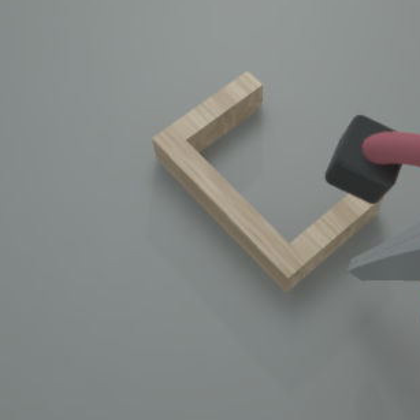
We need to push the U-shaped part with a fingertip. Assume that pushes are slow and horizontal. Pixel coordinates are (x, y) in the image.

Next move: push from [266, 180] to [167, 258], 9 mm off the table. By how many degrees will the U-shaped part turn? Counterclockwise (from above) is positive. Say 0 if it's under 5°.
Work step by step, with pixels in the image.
In the image, it goes mostly left.
The center of mass is at [251, 187].
The push's line passes through the center of mass.
Pushing left, through the center of mass, slides it with almost no turn.
Answer: 0
